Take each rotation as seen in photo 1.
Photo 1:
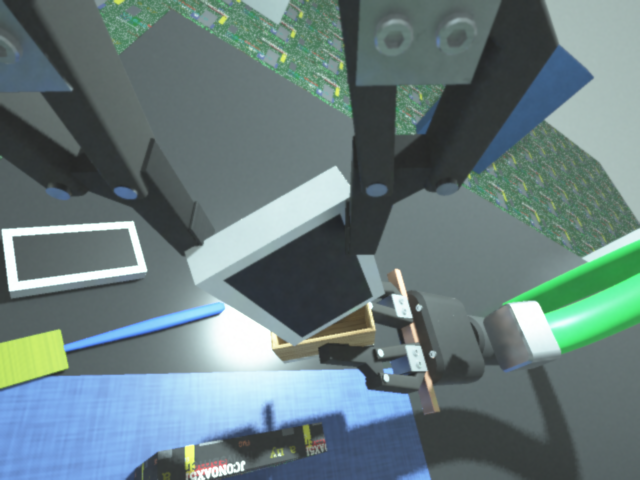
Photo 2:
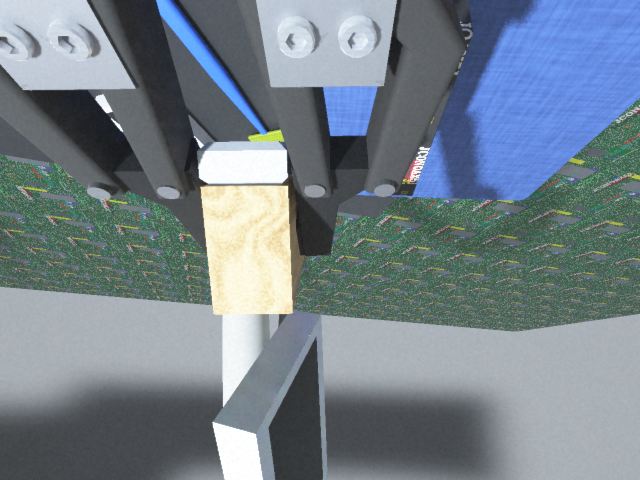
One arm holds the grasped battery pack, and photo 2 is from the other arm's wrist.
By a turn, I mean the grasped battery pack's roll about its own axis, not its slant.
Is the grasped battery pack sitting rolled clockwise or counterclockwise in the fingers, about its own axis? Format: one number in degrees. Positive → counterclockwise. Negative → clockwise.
27
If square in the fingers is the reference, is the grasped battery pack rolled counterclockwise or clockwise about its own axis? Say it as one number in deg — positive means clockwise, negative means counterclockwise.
-27
